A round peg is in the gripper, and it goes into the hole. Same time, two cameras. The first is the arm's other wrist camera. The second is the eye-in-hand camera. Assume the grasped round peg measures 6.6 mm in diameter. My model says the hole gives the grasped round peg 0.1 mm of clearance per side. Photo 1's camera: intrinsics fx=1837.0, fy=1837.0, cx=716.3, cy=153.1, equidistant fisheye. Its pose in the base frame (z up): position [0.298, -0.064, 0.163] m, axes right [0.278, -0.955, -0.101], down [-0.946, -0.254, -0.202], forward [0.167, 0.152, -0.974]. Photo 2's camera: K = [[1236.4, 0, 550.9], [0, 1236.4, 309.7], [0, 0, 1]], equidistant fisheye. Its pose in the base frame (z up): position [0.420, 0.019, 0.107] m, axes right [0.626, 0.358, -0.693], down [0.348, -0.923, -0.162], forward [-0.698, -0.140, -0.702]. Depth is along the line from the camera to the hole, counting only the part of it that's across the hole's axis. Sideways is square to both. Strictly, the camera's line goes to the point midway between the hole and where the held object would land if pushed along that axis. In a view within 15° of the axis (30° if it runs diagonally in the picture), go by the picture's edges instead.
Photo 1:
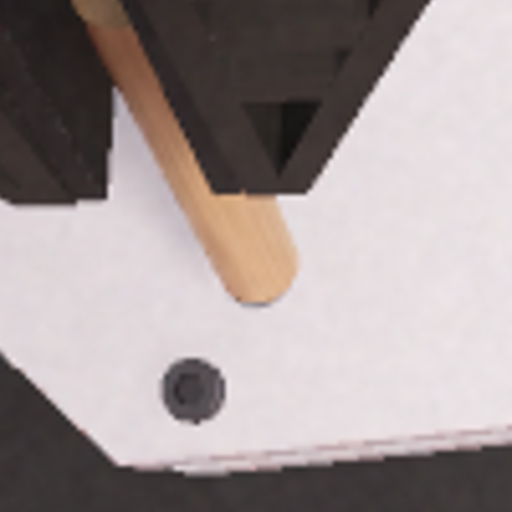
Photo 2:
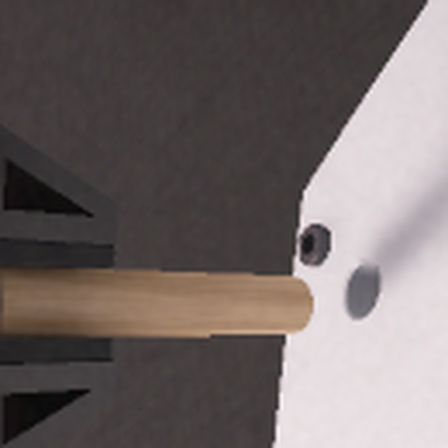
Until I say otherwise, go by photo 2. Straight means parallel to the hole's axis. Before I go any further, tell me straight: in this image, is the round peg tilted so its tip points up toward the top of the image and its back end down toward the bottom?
Yes

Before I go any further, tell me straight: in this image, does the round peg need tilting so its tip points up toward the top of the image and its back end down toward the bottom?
No

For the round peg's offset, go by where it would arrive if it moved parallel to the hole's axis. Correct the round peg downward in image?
No

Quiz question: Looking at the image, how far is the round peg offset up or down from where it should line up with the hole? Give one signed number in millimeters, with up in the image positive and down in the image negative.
-3 mm

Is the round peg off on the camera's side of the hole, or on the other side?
the other side

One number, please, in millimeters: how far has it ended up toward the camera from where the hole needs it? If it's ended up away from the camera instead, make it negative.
-1 mm

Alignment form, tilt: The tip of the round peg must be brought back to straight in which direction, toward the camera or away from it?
The tip must be brought back 15° toward the camera.

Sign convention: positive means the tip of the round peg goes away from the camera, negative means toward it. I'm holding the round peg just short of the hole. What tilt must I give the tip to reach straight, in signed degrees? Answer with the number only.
-15
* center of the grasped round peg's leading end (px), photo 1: [257, 263]
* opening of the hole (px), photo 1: [254, 264]
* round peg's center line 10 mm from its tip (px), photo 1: [232, 210]
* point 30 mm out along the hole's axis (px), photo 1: [105, 199]
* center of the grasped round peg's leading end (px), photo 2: [292, 305]
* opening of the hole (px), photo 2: [361, 289]
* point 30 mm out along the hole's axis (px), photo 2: [137, 240]
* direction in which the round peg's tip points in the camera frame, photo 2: [0.51, 0.00, 0.86]
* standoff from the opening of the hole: 0.008 m
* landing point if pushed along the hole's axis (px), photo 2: [350, 316]
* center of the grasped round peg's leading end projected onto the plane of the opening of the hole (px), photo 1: [292, 278]
